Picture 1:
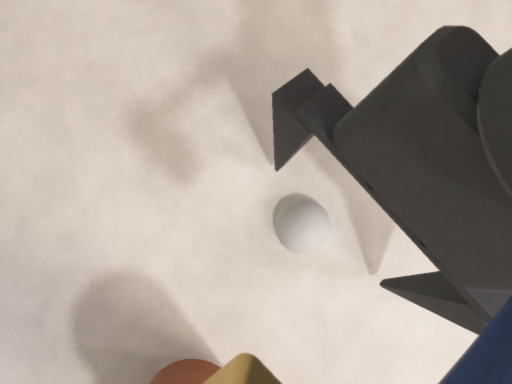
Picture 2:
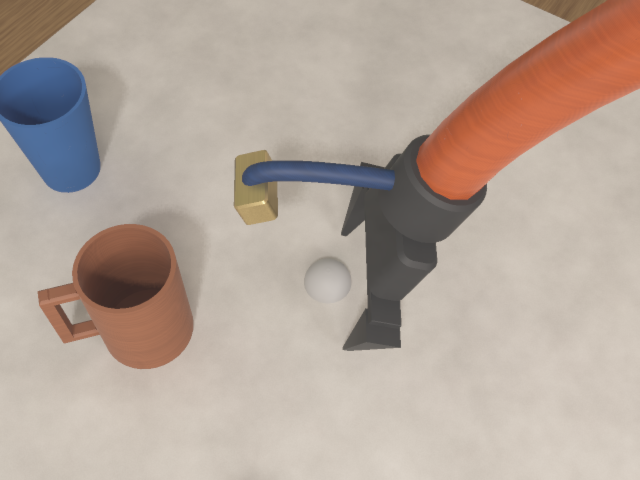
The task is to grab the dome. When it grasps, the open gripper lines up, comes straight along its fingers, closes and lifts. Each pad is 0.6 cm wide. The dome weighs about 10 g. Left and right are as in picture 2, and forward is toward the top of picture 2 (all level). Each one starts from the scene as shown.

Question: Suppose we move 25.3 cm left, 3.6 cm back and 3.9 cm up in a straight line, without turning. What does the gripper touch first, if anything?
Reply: The mug

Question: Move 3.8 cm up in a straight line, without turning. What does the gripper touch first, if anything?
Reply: Nothing

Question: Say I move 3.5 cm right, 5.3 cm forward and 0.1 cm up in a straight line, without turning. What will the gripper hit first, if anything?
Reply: Nothing
